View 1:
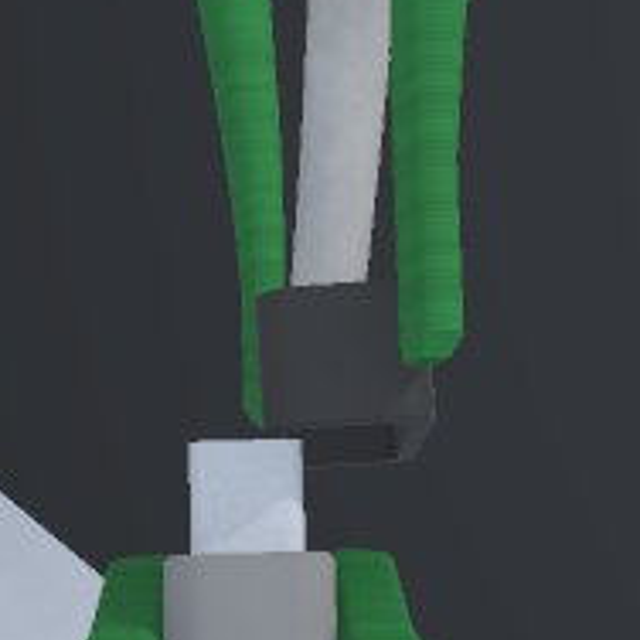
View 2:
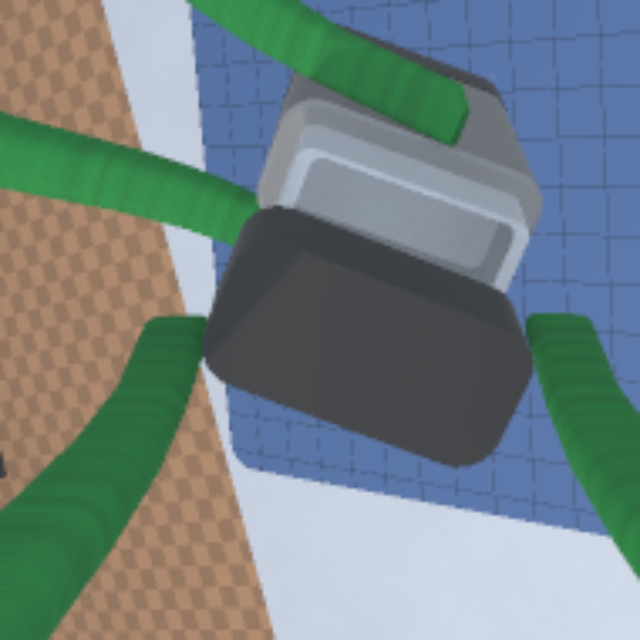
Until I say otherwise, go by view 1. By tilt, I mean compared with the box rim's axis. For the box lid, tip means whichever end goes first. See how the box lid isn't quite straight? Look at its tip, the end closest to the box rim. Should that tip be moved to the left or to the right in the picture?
Left

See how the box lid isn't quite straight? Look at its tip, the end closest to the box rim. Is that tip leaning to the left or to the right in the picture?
Right

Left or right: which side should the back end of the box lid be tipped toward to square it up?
Right

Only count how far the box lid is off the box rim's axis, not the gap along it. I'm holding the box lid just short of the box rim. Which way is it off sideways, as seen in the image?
Right.

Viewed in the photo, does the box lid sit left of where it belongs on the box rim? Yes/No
No

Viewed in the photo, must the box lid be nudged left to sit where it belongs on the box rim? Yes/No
Yes
